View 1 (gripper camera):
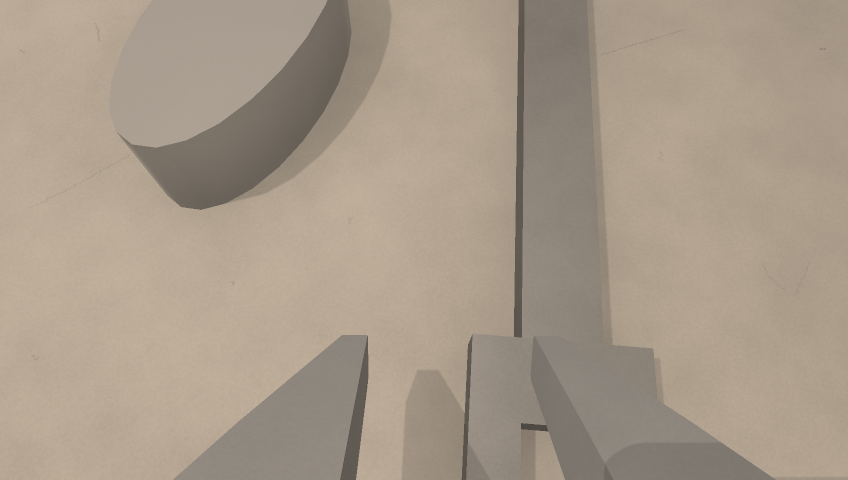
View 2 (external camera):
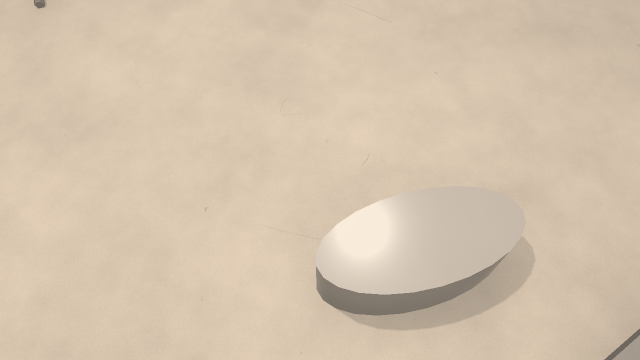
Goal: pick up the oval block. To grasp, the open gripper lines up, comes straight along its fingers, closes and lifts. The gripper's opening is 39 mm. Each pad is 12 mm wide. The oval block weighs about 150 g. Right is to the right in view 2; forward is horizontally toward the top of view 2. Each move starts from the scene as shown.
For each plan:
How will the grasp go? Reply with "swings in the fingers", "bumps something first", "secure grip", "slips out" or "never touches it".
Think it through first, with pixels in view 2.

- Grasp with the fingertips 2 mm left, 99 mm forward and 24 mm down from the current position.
Open fingertips: [307, 263] and [355, 321]
Their height above the table: 14 mm
Way in: clear.
The fingers overlap it by 12 mm from their tips.
They meet a corner or a slope.
That's too steep for friction to hold.
Answer: slips out

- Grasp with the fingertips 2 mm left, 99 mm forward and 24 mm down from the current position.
Open fingertips: [307, 263] and [355, 321]
Their height above the table: 14 mm
Way in: clear.
The fingers overlap it by 12 mm from their tips.
They meet a corner or a slope.
That's too steep for friction to hold.
Answer: slips out
